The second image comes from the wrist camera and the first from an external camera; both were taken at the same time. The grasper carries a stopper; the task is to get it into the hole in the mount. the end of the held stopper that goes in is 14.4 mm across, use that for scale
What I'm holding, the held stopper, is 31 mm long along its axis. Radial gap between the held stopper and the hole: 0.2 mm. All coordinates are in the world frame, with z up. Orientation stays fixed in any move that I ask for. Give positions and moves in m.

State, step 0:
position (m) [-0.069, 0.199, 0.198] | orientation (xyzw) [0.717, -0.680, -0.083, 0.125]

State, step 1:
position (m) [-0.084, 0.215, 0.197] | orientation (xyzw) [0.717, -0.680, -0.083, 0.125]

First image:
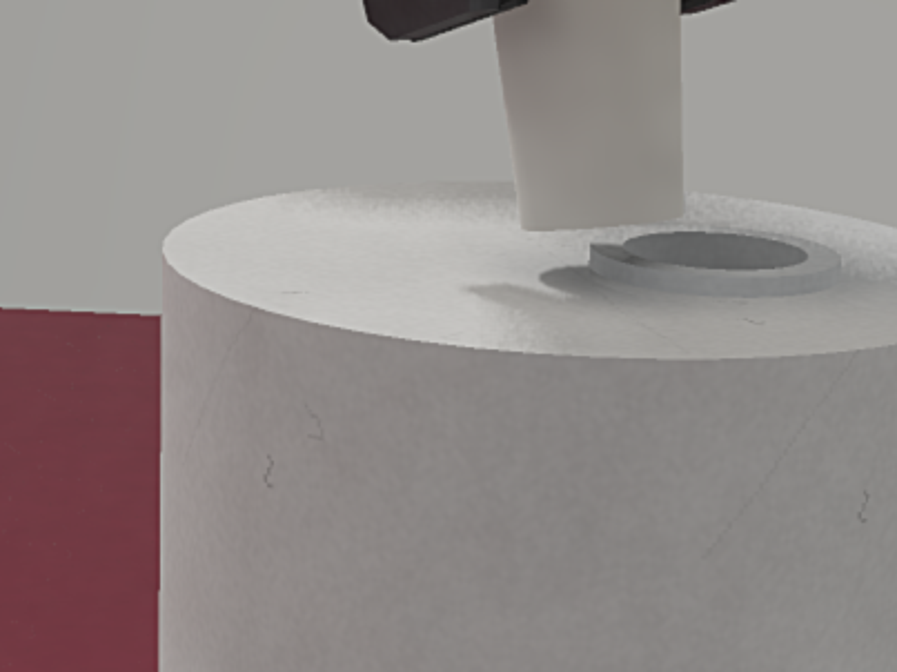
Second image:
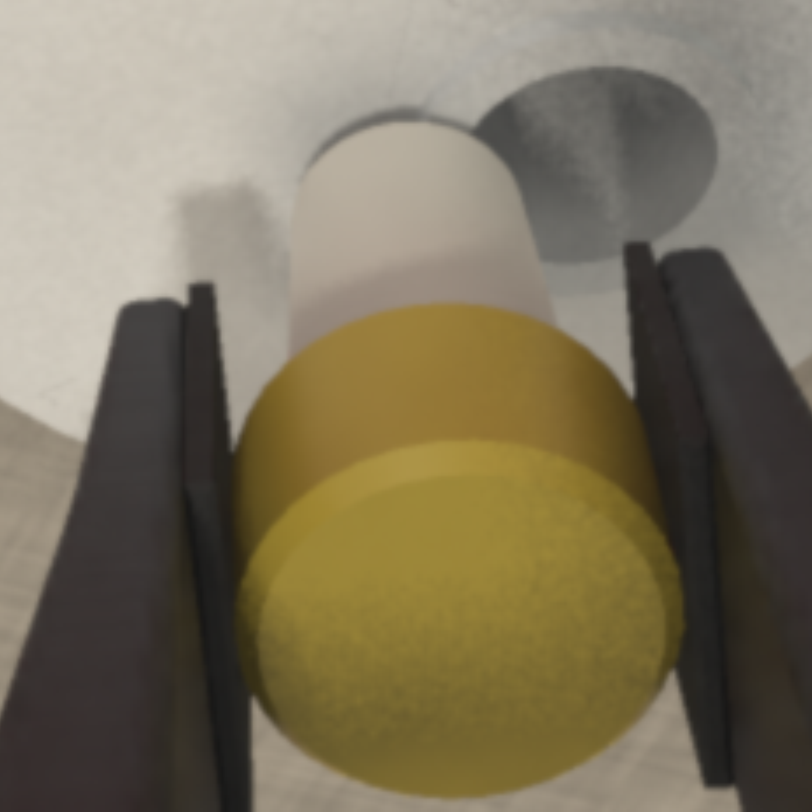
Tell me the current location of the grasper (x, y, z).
[-0.084, 0.215, 0.197]

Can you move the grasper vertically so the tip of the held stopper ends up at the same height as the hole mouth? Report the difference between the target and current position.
[0.000, 0.000, -0.003]

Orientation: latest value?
[0.717, -0.680, -0.083, 0.125]

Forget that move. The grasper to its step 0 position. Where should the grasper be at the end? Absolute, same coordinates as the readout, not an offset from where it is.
[-0.069, 0.199, 0.198]
